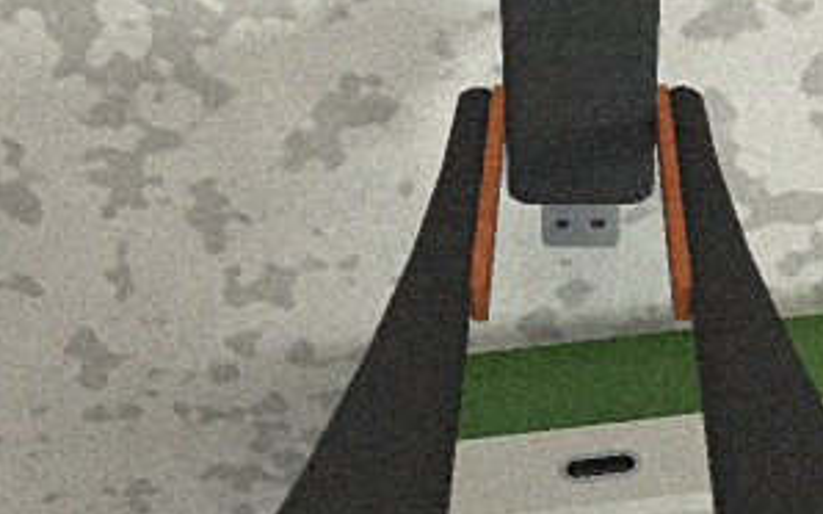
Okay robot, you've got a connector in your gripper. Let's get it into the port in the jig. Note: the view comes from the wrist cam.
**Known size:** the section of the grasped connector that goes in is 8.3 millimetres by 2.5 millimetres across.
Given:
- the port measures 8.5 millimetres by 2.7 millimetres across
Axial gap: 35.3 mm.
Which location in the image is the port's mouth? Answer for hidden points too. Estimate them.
(600, 466)

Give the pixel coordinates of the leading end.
(580, 242)

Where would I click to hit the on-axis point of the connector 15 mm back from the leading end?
(580, 122)

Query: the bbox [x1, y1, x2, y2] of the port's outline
[566, 455, 635, 477]

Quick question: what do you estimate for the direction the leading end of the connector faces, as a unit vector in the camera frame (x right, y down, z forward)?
[0.01, 0.85, 0.53]

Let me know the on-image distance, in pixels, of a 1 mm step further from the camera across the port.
6.3

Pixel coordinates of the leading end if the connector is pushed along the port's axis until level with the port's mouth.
(600, 465)

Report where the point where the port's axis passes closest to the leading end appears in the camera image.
(580, 242)

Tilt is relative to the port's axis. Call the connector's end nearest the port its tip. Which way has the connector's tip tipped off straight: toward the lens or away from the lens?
Toward the lens, by 2°.

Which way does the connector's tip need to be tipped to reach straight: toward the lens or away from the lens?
Away from the lens, by 2°.

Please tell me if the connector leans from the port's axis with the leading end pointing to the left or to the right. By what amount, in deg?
4° left
